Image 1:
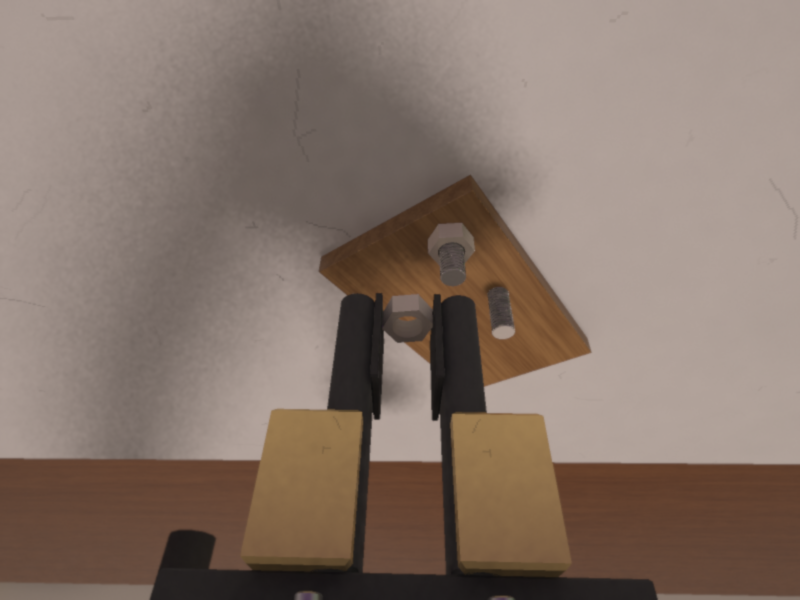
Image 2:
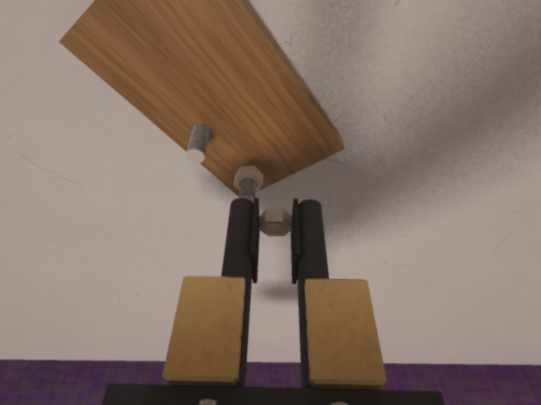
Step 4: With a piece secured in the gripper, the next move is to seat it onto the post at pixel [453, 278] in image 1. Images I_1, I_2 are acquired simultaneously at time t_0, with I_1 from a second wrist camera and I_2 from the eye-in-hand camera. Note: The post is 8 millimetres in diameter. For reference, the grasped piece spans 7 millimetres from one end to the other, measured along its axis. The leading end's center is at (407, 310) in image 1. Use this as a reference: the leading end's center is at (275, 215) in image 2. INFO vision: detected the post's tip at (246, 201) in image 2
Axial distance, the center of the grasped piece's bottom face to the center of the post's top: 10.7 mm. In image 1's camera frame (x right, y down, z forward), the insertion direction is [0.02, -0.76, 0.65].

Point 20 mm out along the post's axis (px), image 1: (456, 331)
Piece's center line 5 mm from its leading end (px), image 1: (407, 322)
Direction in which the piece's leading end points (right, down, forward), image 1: [-0.01, -0.68, 0.73]
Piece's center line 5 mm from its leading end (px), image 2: (275, 225)
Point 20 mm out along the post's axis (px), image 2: (243, 235)
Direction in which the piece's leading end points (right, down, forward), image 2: [0.04, -0.82, 0.57]
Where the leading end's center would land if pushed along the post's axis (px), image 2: (275, 198)
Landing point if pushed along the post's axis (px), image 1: (407, 283)

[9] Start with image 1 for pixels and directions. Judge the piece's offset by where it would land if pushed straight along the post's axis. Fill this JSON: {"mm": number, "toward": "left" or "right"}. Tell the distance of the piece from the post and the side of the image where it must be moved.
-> {"mm": 14, "toward": "right"}

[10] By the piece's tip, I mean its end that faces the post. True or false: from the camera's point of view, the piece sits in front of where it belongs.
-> False

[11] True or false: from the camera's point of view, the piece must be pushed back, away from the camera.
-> False

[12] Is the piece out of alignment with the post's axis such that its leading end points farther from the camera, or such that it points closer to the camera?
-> Farther

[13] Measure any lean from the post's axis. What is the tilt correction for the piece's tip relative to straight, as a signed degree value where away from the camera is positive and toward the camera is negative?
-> -6.5°
